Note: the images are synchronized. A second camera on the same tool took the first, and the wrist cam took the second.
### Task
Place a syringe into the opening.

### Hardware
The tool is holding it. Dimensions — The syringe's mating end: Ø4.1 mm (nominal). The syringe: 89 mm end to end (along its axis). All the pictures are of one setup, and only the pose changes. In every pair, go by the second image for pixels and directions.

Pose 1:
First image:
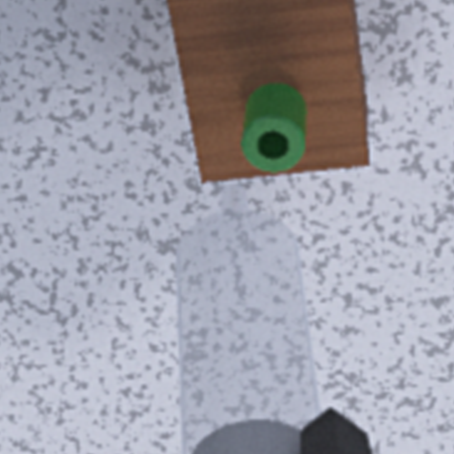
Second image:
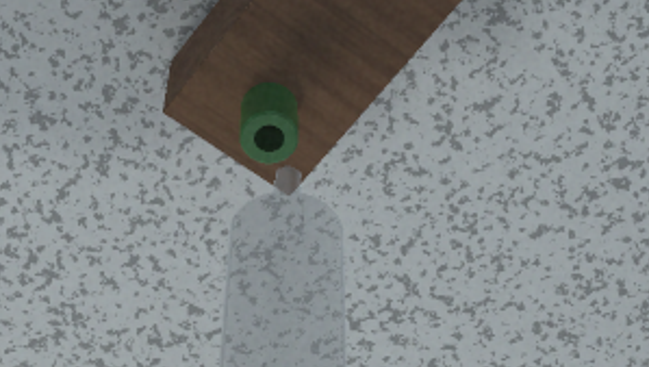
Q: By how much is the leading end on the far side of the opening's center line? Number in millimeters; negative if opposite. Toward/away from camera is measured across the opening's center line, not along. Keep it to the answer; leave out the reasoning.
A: -7.7
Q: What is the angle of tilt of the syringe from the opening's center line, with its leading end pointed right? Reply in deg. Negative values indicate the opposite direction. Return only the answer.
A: 2
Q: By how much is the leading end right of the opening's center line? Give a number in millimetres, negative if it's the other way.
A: 2.6
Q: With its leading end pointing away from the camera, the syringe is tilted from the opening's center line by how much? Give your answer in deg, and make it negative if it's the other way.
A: -11
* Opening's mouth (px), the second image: (269, 138)
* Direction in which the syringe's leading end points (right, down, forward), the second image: [0.01, -0.62, 0.78]
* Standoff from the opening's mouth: 25.8 mm

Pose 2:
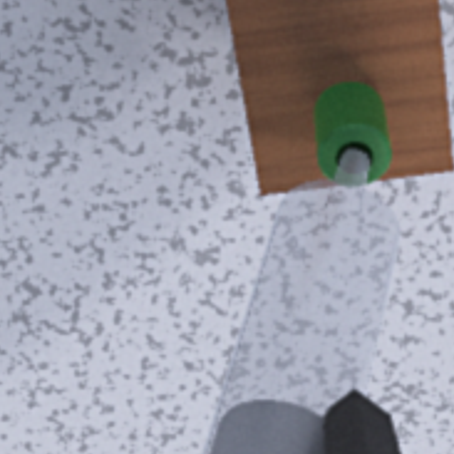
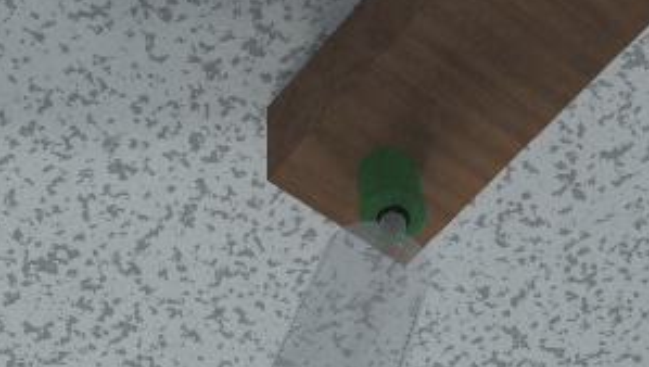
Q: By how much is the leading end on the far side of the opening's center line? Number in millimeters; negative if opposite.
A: 0.1
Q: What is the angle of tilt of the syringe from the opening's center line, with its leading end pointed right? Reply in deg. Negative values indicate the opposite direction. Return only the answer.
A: 16
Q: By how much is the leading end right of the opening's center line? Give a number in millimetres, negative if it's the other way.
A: 0.1
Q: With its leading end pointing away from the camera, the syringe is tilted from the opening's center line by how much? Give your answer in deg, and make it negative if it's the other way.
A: 5
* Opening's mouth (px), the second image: (393, 219)
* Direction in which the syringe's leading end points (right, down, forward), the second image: [0.26, -0.47, 0.84]
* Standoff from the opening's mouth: 0.6 mm
